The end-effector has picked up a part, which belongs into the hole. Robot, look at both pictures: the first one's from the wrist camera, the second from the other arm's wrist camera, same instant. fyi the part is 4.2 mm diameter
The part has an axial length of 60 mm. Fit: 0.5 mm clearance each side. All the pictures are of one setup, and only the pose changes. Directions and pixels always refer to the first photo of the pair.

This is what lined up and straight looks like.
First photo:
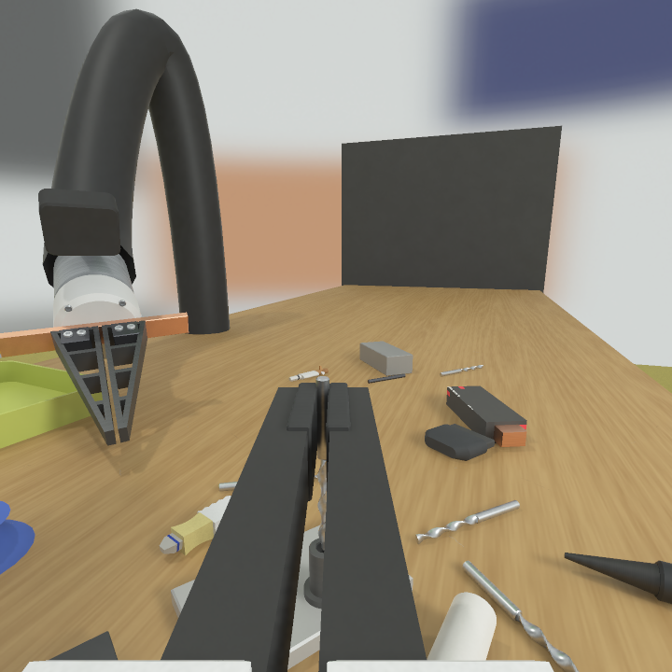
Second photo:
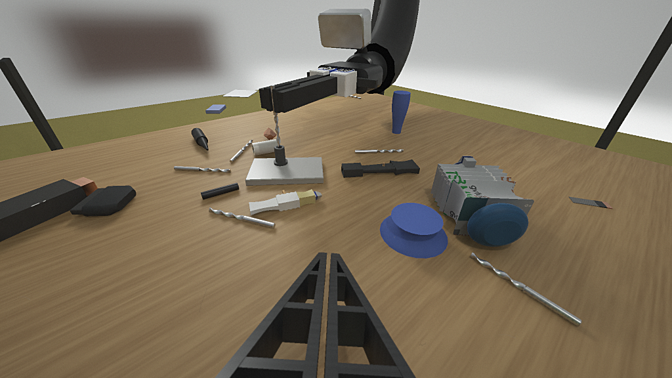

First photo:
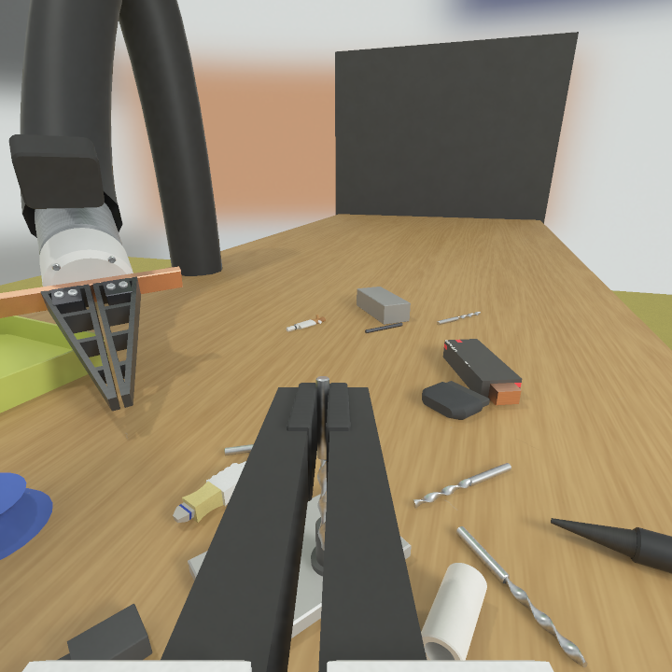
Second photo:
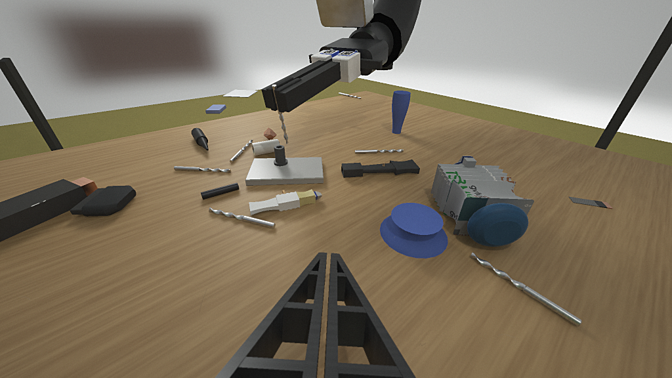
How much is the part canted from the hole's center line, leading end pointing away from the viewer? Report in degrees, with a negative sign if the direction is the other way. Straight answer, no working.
-10
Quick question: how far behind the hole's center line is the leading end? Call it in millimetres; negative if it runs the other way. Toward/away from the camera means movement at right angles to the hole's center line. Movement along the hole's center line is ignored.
-10.6
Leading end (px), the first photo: x=324, y=546
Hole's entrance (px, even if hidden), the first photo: x=329, y=524
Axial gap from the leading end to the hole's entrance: 0.9 mm
